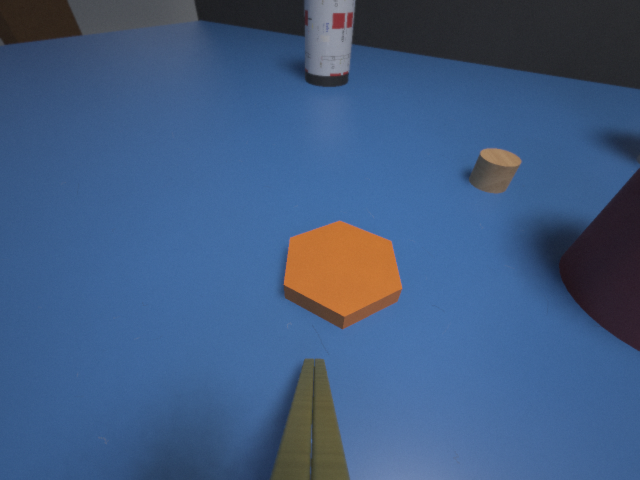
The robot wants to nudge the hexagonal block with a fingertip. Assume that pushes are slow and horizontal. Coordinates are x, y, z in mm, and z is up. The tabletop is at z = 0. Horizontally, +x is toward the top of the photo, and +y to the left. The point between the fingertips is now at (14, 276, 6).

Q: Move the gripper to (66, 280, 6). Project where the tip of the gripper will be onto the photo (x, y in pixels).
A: (309, 273)

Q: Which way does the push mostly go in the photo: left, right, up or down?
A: up

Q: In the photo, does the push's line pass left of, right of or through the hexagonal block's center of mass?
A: Left of it

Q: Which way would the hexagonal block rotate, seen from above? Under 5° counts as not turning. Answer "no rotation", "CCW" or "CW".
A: CW
